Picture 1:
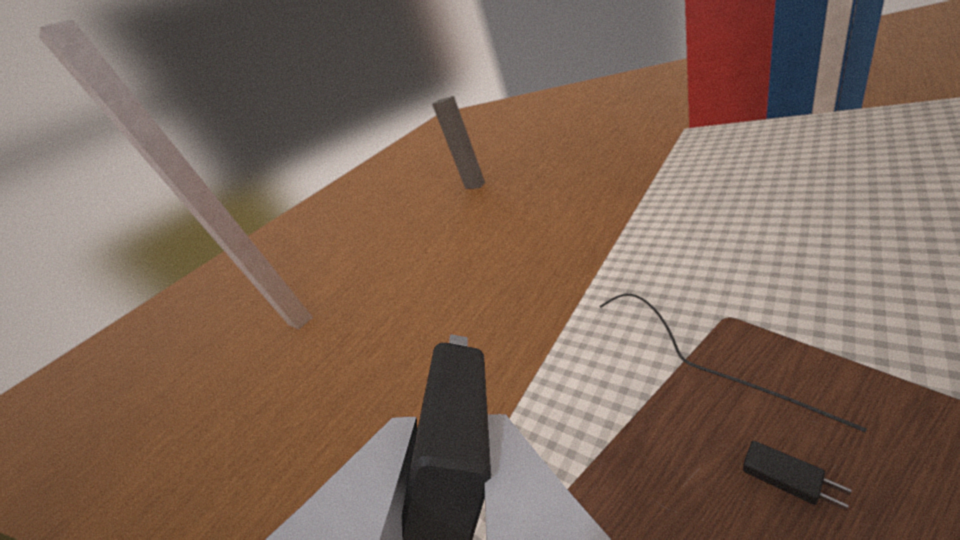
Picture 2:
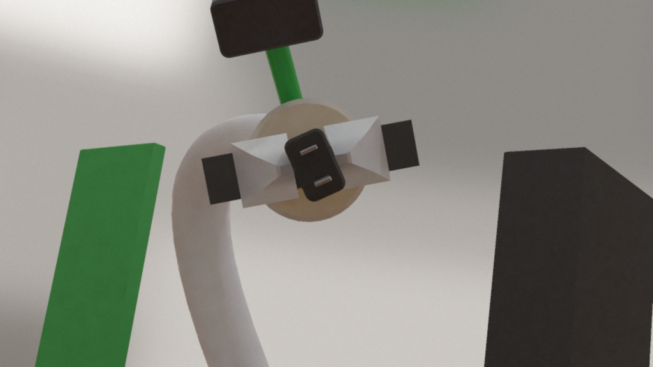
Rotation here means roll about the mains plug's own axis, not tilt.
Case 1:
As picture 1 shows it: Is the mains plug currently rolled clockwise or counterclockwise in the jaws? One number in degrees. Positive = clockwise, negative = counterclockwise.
14
